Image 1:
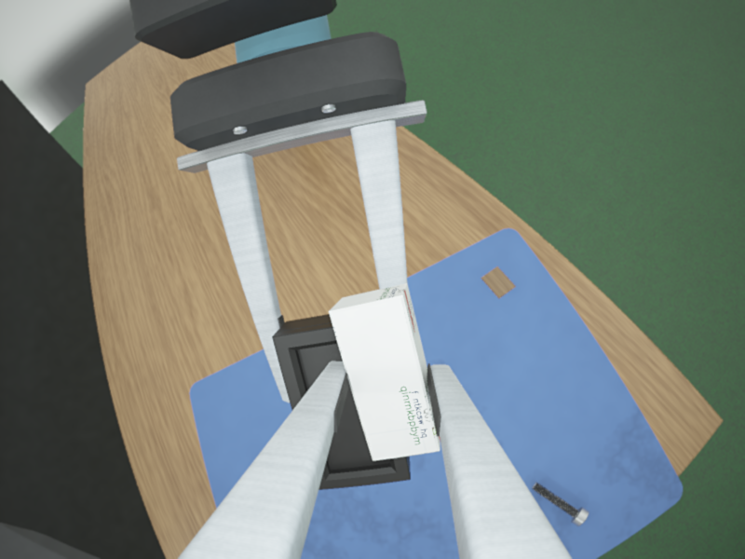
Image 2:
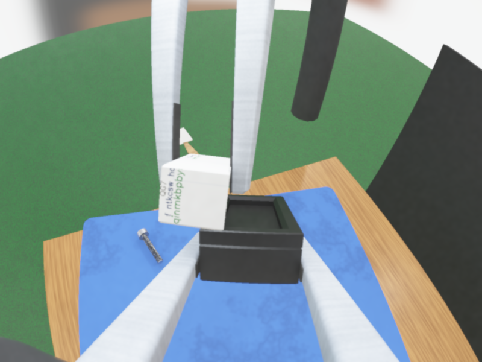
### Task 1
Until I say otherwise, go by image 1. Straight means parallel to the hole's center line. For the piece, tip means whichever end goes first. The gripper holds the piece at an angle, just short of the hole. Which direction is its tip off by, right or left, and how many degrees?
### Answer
Right, 5 degrees
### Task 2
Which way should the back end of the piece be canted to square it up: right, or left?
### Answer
It should be canted right.
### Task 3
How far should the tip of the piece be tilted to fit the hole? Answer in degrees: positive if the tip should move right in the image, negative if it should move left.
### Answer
-5°
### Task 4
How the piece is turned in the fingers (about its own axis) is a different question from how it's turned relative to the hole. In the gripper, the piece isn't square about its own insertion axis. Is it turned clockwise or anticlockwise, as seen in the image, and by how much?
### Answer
anticlockwise, 16°
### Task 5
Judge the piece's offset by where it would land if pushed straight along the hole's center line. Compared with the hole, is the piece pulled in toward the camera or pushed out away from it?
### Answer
Pulled in
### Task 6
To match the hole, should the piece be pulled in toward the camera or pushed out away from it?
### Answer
Pushed out
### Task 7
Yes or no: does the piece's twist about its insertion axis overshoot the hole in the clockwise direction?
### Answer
No
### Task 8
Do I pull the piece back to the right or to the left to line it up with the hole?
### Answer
left
